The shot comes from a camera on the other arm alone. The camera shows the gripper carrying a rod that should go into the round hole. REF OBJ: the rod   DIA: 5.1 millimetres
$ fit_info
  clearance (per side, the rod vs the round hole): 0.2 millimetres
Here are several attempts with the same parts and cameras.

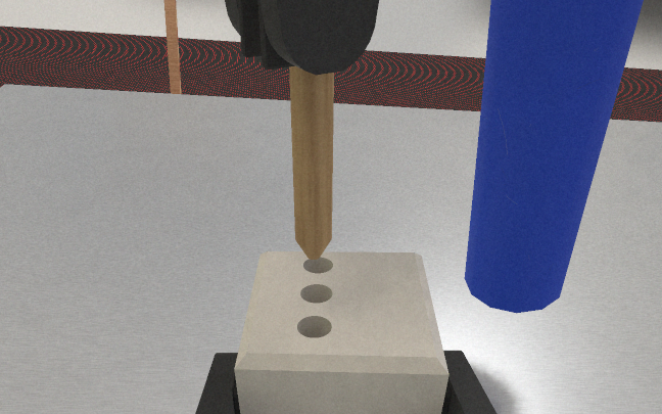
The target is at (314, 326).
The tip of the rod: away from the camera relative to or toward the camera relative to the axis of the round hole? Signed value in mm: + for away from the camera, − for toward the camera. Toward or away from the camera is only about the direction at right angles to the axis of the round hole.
0.0
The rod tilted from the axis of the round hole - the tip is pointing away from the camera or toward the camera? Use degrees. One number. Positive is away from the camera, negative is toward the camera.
0.0
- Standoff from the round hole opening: 13.1 mm

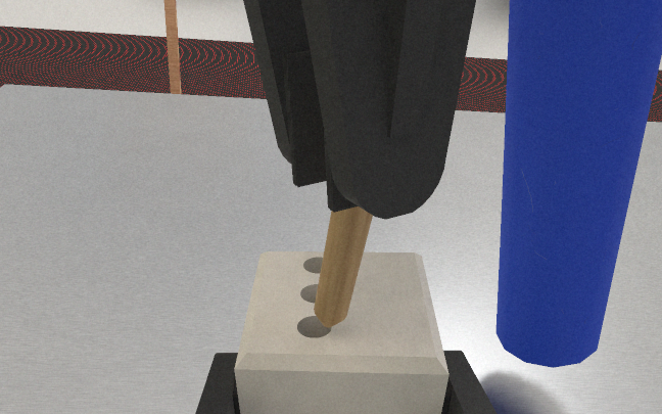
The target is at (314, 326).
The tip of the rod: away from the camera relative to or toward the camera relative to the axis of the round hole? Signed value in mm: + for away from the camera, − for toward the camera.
-0.8
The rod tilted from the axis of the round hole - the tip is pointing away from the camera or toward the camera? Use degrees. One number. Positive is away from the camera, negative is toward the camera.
12.1
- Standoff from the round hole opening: 1.4 mm

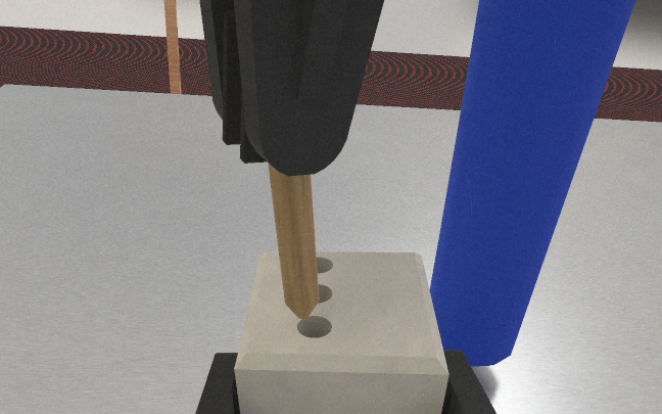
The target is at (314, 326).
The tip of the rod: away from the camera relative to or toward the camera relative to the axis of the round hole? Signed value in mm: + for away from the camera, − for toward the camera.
-1.5
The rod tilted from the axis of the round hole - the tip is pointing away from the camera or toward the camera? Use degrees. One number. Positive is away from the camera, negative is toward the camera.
2.0
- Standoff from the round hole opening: 3.5 mm

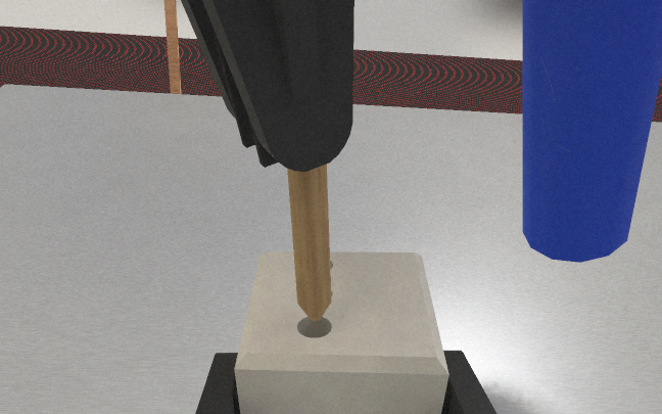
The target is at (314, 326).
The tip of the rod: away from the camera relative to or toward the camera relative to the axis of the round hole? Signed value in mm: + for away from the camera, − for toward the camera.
-1.2
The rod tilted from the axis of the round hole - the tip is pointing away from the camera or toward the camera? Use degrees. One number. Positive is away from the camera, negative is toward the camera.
-4.8
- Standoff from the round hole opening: 2.8 mm

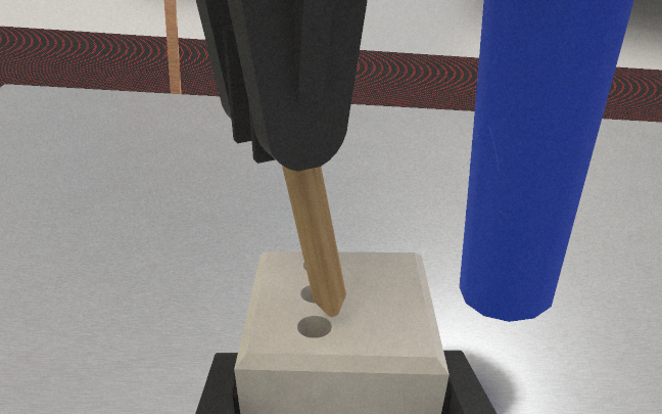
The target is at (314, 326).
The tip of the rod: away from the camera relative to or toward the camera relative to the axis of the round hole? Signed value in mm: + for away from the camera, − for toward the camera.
0.6
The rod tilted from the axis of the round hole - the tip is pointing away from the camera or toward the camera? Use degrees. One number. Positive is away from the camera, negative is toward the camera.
-6.9
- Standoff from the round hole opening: 2.2 mm

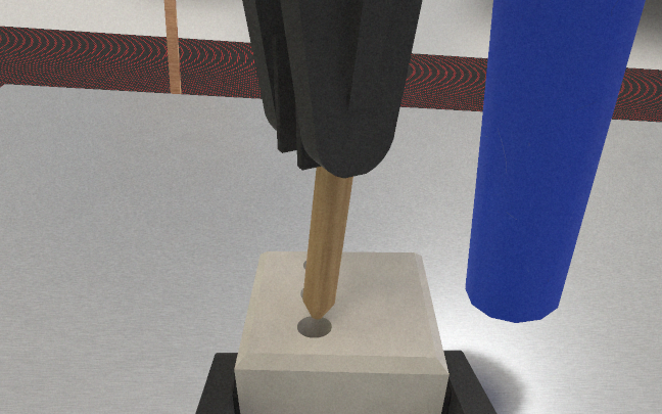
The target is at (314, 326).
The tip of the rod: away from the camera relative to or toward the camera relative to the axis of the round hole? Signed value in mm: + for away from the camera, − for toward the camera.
2.1
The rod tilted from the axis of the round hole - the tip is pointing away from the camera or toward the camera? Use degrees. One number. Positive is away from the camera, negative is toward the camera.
-2.9
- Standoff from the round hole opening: 0.5 mm

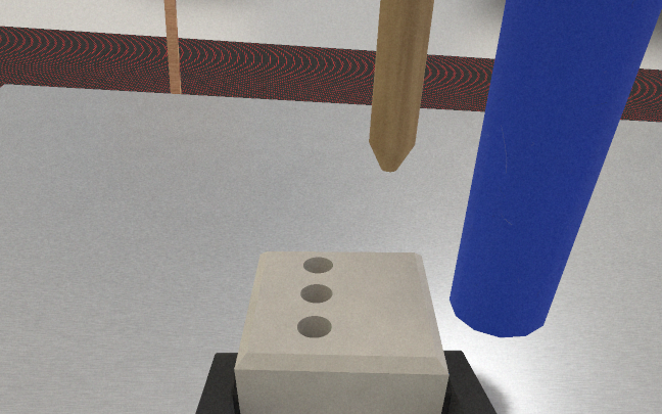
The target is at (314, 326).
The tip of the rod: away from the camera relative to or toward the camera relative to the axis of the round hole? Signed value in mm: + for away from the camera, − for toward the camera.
-5.7
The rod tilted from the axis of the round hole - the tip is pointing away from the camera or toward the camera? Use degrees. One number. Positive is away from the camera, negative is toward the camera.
-1.7
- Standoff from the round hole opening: 28.7 mm

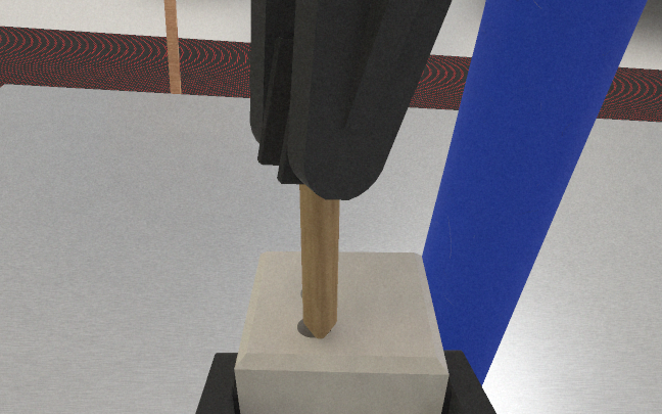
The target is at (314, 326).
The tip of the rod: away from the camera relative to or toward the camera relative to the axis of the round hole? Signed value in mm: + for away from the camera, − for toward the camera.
-2.2
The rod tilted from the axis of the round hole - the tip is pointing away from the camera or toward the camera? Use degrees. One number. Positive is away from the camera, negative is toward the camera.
0.0
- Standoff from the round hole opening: 0.2 mm
